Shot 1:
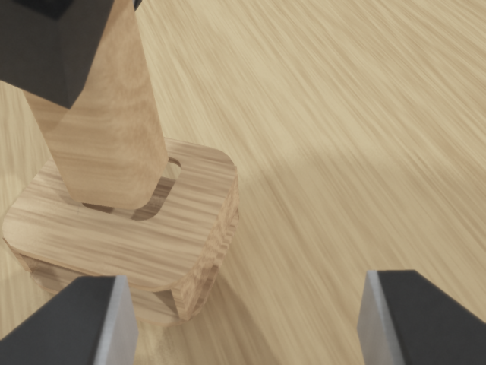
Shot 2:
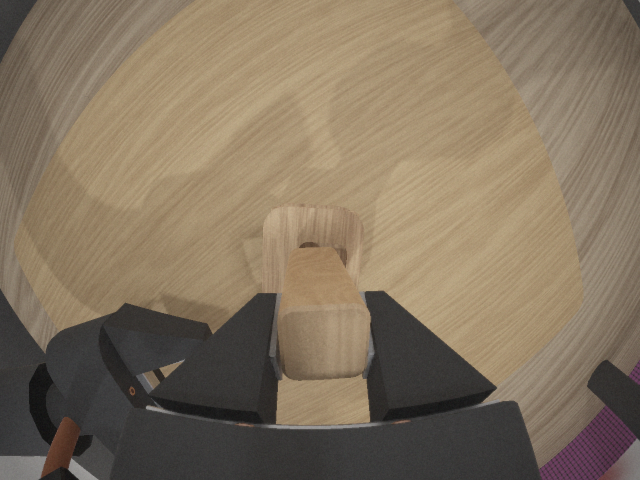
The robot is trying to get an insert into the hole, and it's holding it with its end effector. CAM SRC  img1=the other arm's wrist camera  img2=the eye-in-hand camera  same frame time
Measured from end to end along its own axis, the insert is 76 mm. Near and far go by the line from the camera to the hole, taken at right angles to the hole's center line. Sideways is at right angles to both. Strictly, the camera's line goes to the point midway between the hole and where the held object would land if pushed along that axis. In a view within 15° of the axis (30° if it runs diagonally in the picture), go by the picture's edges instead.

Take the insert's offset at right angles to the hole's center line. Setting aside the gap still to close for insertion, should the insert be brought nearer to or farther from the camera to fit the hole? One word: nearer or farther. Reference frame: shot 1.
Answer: farther
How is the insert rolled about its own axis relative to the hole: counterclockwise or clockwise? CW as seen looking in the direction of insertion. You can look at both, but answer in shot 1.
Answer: Counterclockwise
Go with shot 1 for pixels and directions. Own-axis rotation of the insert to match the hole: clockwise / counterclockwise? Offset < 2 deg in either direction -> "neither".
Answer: Clockwise
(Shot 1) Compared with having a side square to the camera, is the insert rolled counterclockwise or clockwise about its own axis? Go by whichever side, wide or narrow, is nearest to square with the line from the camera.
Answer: Clockwise
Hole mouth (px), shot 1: [131, 181]
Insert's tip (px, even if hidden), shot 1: [121, 177]
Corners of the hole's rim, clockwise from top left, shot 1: [114, 144], [187, 160], [151, 224], [73, 204]
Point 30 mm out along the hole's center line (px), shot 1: [109, 112]
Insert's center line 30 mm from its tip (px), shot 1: [95, 99]
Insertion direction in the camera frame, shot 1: [0.04, 0.65, 0.76]
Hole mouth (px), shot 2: [321, 266]
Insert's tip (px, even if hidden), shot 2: [313, 270]
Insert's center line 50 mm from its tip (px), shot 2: [319, 309]
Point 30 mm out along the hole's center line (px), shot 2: [322, 286]
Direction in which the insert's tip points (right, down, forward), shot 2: [-0.06, -0.20, 0.98]
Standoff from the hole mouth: 0.69 cm
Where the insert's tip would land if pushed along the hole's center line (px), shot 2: [313, 266]
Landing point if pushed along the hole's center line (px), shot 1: [126, 191]
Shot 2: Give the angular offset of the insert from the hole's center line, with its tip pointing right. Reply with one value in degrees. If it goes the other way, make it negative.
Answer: -3
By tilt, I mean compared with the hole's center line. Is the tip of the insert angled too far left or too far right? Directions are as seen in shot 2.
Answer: Too far left
